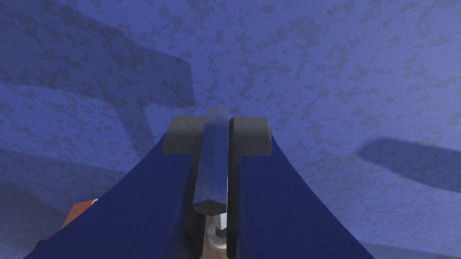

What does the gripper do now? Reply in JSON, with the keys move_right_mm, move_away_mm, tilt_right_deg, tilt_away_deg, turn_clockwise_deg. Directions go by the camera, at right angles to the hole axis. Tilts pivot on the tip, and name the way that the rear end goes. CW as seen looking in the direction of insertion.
{"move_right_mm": 0.0, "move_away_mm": -0.1, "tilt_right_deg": 0, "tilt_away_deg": 0, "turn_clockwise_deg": 0}
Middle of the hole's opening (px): x=221, y=230
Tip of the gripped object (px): x=221, y=223
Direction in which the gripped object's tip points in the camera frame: [-0.01, 0.71, 0.70]
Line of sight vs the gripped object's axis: 21 deg
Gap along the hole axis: 6 mm
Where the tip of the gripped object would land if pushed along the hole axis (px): x=221, y=229
